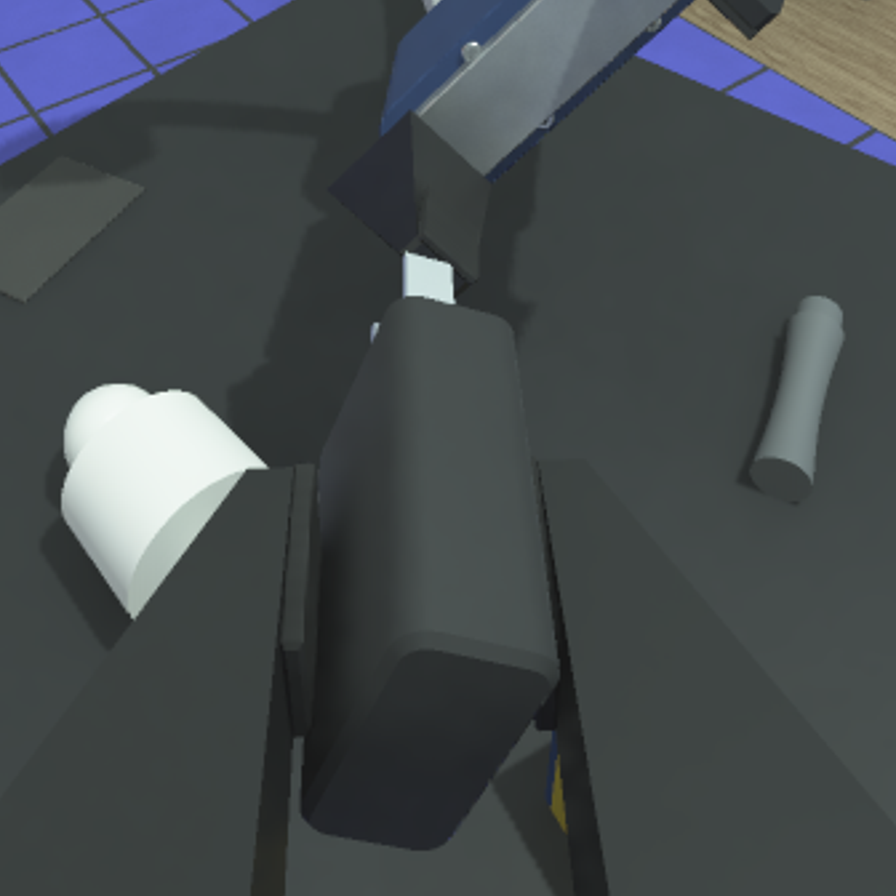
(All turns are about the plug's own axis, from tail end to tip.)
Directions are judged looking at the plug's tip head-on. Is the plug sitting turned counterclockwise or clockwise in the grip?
Counterclockwise
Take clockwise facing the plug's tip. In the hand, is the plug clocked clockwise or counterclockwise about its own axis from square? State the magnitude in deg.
Counterclockwise, 21 deg
